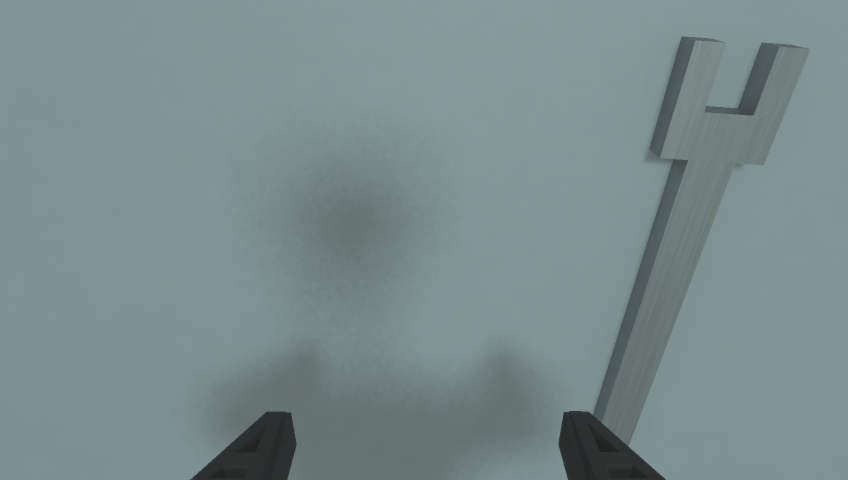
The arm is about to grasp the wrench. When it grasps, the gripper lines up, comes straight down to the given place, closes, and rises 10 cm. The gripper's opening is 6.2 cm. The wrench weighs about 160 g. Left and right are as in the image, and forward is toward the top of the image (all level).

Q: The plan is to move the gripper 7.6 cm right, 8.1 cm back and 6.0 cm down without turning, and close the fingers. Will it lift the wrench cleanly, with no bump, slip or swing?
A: Yes
